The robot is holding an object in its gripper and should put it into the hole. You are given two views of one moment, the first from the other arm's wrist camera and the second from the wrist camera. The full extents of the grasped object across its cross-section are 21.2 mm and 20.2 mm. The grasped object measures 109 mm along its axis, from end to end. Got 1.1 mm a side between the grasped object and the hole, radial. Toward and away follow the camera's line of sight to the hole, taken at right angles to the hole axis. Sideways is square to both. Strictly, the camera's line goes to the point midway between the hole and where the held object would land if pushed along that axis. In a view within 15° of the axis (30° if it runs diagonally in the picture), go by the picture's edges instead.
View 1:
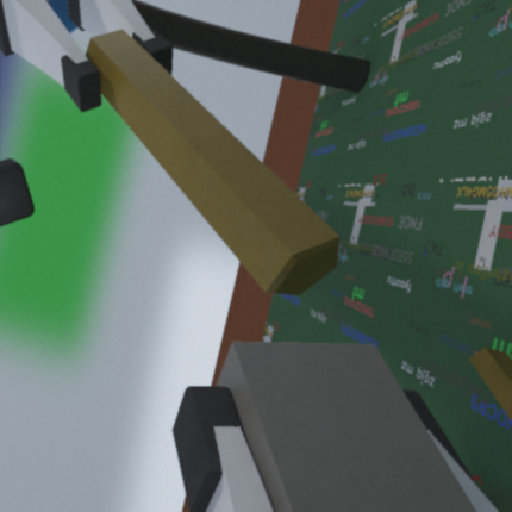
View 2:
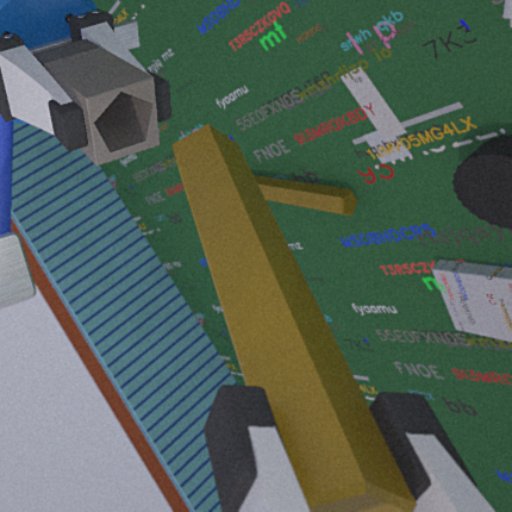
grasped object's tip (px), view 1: [309, 272]
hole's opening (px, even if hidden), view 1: [281, 385]
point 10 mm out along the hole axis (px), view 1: [263, 342]
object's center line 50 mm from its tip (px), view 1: [191, 146]
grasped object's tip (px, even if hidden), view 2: [202, 150]
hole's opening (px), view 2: [125, 122]
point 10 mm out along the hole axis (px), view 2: [137, 132]
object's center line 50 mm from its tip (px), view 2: [245, 259]
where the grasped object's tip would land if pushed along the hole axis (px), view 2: [163, 123]
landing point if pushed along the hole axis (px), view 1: [365, 371]
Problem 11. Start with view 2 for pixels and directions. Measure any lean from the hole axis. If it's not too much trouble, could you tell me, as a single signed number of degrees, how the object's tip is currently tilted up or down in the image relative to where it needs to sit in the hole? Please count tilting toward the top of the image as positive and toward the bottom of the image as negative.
+20°
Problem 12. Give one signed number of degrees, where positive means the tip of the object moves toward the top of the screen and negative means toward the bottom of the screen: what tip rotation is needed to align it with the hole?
-20
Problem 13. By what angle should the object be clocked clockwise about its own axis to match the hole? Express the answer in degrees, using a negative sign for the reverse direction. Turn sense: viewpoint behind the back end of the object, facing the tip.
-8
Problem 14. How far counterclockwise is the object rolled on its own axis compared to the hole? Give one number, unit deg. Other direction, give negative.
-8
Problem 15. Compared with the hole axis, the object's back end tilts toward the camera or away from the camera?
toward
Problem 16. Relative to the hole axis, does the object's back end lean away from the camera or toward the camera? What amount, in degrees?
toward, 10°
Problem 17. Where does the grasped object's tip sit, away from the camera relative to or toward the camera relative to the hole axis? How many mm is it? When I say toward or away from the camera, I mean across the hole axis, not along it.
away, 14 mm
